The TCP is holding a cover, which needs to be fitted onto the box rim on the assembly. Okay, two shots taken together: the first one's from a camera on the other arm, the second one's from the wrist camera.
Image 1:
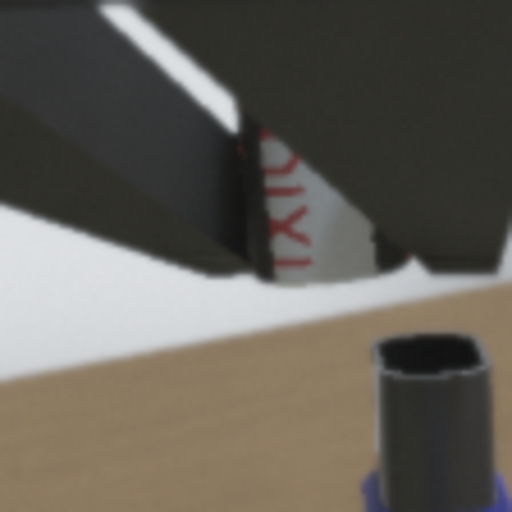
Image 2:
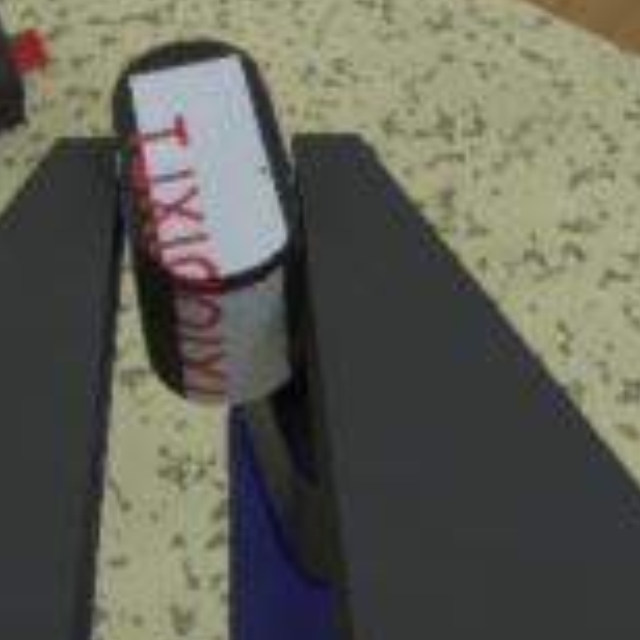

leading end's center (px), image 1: (337, 261)
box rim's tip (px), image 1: (429, 353)
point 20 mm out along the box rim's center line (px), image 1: (416, 71)
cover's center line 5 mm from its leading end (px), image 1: (330, 193)
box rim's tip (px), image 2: (317, 377)
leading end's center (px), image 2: (212, 275)
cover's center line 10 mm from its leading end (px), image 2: (203, 177)
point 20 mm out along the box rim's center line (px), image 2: (321, 174)
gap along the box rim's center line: 6.1 mm
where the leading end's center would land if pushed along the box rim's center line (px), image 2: (213, 333)
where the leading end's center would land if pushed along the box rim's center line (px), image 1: (341, 343)
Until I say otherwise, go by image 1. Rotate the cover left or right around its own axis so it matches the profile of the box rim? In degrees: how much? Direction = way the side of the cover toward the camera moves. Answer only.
7° right
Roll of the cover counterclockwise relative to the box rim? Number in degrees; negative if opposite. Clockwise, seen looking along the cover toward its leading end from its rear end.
-7
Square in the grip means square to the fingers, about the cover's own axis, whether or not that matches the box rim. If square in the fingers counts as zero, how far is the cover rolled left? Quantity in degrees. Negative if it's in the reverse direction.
-11
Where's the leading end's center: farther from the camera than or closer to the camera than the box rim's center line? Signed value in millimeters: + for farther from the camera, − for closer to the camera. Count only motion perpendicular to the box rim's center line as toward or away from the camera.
+5.3
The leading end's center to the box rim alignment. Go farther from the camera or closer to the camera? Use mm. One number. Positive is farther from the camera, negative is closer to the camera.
-5.3
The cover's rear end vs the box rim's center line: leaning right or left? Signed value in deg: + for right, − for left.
-3
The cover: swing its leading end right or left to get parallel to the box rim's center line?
left
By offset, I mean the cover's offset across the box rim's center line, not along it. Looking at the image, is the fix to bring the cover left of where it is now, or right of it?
The fix is to bring it right.
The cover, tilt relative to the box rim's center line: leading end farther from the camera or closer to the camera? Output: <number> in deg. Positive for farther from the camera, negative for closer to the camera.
0
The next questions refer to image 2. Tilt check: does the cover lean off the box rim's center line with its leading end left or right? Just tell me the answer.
right
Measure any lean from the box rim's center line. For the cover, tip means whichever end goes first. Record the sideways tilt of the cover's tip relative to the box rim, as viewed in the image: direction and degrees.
Right, 3°
